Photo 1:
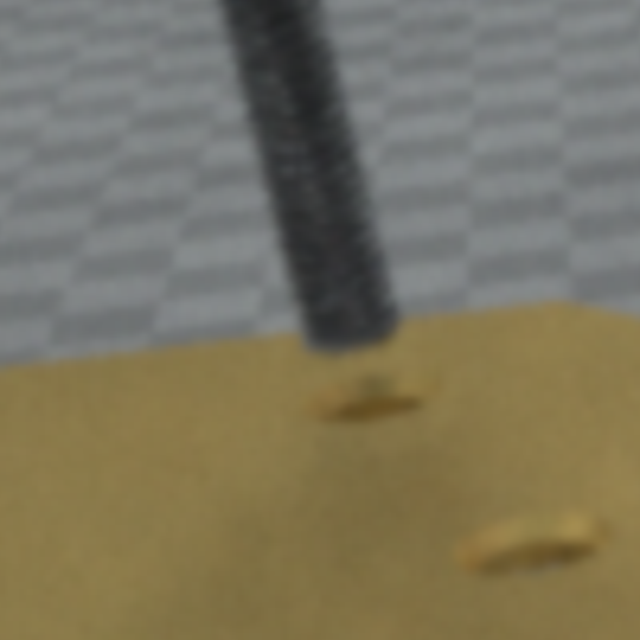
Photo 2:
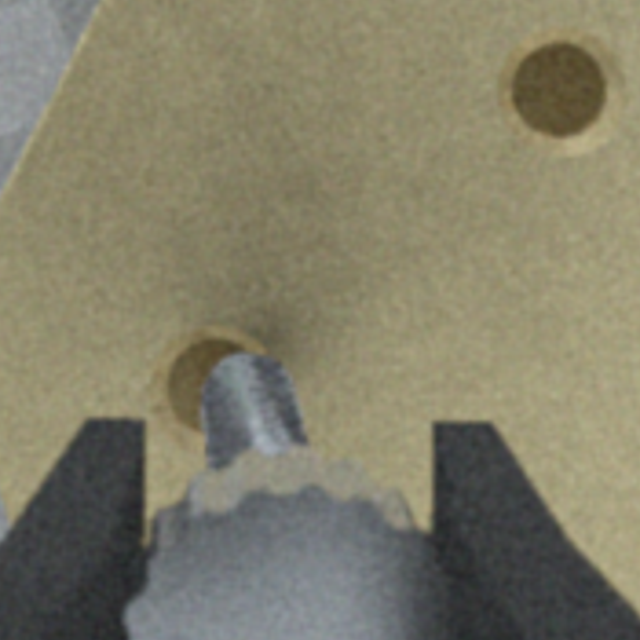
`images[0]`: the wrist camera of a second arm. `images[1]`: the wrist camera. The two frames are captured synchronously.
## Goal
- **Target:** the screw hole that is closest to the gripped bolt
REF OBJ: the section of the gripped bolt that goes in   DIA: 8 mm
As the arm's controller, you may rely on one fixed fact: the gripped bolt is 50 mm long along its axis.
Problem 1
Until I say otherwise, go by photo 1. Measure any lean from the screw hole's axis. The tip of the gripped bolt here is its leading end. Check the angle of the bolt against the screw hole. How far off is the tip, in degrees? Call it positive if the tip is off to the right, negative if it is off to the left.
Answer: +2°
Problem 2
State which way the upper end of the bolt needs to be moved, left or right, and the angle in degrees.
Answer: Right, 2 degrees
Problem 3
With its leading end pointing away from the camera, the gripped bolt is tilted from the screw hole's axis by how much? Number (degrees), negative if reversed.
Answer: +4
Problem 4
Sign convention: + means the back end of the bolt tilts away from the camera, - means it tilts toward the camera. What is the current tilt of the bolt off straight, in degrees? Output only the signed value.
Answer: -4
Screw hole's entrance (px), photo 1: (370, 397)
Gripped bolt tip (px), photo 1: (352, 338)
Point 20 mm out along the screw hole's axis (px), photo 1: (321, 149)
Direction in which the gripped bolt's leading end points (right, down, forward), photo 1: [0.12, 0.87, 0.48]
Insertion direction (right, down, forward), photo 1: [0.09, 0.90, 0.42]
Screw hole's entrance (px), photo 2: (214, 391)
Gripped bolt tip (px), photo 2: (248, 398)
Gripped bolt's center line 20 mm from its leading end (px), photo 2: (262, 479)
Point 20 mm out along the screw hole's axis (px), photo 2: (202, 466)
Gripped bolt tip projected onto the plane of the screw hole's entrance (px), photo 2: (250, 378)
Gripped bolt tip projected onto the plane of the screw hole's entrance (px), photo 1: (367, 411)
